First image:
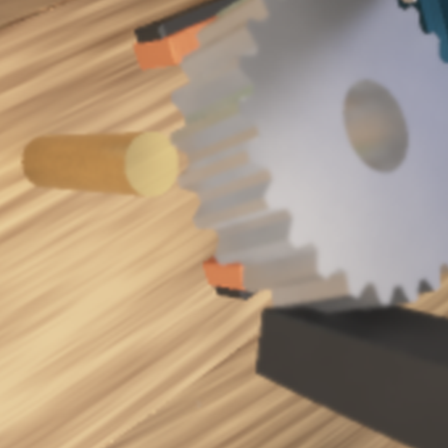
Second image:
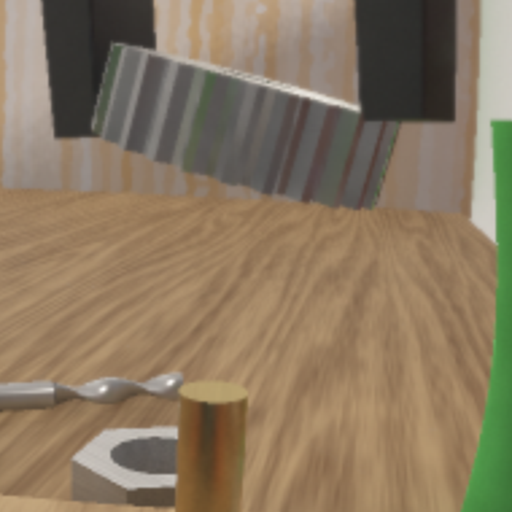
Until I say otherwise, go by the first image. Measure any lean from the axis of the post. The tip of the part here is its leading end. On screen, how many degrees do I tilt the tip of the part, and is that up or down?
13.8°, up
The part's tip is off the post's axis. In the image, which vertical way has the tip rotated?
Down
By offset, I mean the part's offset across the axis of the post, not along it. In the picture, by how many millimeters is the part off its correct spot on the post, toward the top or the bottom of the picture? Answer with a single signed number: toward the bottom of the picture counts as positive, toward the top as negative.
-2 mm
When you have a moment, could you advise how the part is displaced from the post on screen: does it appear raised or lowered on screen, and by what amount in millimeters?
Raised, 2 mm
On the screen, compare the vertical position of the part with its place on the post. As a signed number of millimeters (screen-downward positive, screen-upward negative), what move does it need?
+2 mm
